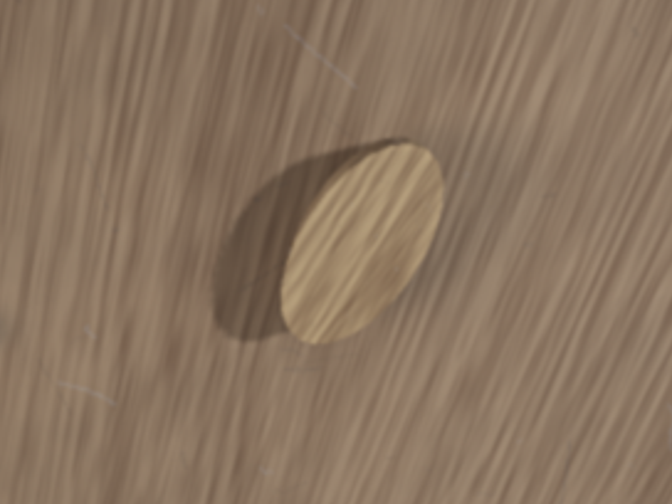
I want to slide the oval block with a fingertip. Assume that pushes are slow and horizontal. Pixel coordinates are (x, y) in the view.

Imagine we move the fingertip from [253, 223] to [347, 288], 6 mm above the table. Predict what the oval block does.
It slides, and turns counterclockwise by about 50° (seen from above).
